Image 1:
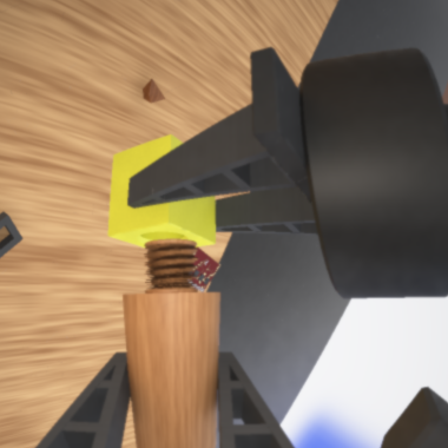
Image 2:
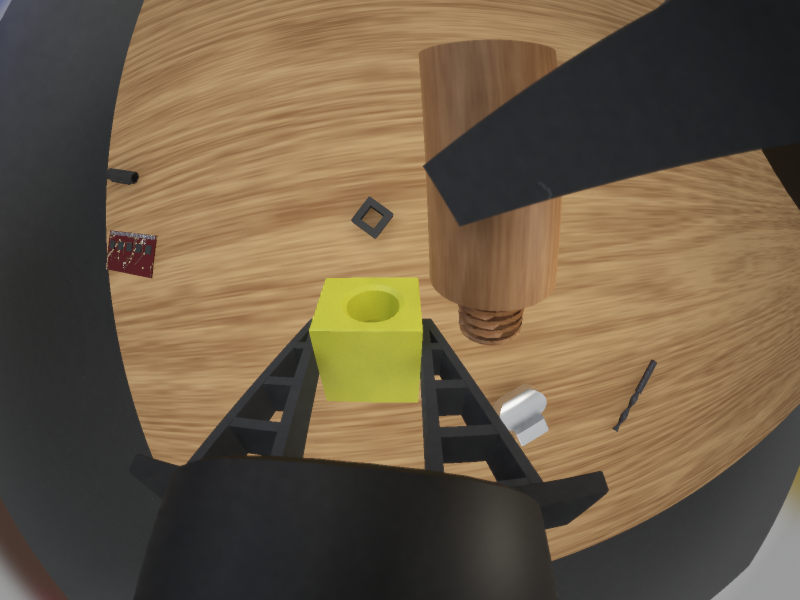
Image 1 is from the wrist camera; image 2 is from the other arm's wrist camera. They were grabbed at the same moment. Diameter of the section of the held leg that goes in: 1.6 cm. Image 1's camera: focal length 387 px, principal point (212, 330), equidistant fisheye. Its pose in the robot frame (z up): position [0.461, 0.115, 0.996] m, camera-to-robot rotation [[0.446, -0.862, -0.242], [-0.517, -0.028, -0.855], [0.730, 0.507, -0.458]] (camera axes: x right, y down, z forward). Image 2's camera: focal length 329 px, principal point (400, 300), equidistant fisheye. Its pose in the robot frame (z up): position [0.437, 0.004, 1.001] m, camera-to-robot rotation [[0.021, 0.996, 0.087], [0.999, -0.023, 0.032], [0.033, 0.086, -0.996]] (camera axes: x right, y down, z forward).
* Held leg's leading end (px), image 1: (170, 242)
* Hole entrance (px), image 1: (162, 239)
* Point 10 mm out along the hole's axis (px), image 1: (162, 263)
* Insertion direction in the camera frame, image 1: [0.00, -1.00, 0.04]
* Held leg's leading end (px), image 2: (490, 325)
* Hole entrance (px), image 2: (372, 302)
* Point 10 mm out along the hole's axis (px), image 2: (371, 275)
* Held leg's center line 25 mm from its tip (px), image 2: (494, 230)
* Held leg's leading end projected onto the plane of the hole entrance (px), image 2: (482, 359)
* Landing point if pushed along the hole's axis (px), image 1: (171, 203)

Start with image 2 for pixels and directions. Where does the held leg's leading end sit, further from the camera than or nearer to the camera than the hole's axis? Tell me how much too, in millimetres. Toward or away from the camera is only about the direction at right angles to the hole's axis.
22.8 mm nearer

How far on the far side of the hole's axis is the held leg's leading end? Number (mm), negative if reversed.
-22.8

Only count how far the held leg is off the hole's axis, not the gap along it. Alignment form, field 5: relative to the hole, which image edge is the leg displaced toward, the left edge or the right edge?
Right edge

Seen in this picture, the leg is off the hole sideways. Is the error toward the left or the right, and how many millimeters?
Toward the right, 33.2 mm

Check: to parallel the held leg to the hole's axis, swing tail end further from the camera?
No

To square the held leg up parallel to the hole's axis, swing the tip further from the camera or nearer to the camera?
Further

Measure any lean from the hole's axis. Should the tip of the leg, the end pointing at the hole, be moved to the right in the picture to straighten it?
No

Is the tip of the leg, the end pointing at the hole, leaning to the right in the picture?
Yes

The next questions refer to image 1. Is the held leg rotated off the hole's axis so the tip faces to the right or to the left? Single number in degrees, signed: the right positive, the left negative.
-2

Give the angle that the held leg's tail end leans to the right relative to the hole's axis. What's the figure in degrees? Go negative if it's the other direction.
2
